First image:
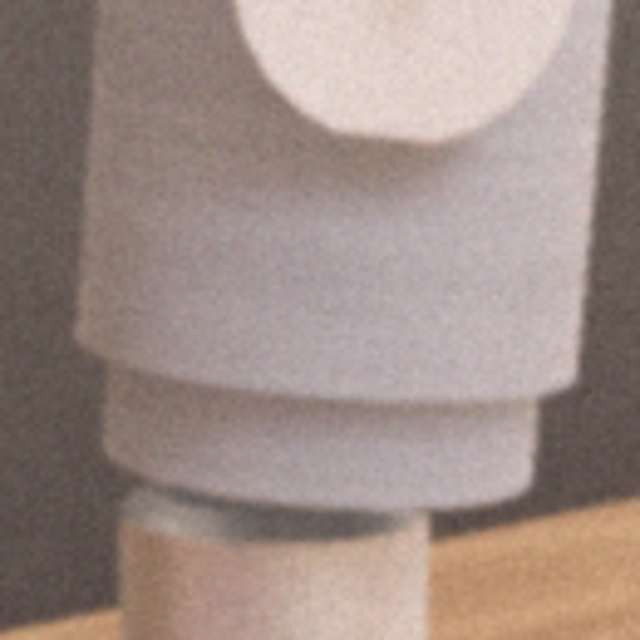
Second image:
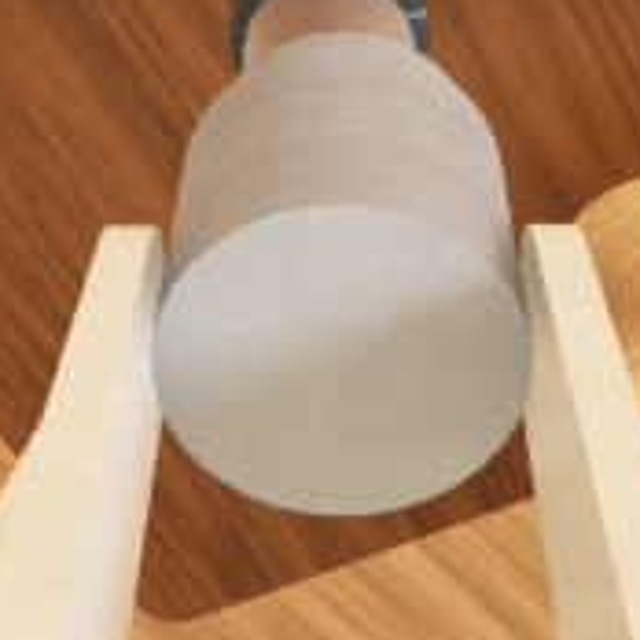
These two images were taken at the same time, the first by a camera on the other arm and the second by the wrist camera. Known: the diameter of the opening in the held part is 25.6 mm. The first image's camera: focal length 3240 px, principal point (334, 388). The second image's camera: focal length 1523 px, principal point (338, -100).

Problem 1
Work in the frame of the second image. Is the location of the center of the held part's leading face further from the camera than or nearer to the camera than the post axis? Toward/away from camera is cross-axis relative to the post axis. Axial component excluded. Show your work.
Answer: The second image: leading end at (342, 148), post at (327, 159)
The first image: leading end at (317, 464), post at (274, 484)
Let g be the gap along the axis, d the offset away from the second image's camera, and s the offset to the right in the second image
s ≈ 1.9 mm
In the second image it looks -1.4 mm out along the axis: 0.58 g + 0.81 d - 0.01 s = -1.4
In the first image it looks 1.6 mm out along the axis: 0.98 g - 0.01 d - 0.21 s = 1.6
Solving: g = 2.0 mm, d = -3.1 mm
Answer: nearer
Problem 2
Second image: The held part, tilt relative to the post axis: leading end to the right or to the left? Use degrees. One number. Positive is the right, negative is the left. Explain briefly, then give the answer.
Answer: Leading end at (342, 148)
30 mm back along its center line: (342, 296)
If it were straight, that would be at (341, 312)
The difference has a component of 0.6 px to the right
At about 9.39 px/mm, that's 0.6 / 9.39 = 0.1 mm
Its rear end leans asin(0.1 / 30) = 0° that way
Answer: 0
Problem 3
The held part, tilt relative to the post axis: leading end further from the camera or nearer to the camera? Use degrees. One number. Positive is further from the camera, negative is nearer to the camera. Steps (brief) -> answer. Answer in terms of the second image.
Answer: If it were straight, the held part would be seen about 35° from end-on
It's seen about 31° from end-on
Its rear end leans 35 - 31 = 4° nearer to the camera, so its leading end points further from the camera
Answer: 4
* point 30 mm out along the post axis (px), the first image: (277, 97)
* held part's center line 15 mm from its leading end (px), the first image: (332, 271)
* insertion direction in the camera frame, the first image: [-0.01, 0.98, 0.18]
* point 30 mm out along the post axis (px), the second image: (323, 321)
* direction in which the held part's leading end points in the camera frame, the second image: [0.00, -0.38, 0.93]
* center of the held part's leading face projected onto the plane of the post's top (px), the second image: (342, 138)
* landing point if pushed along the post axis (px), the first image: (316, 490)
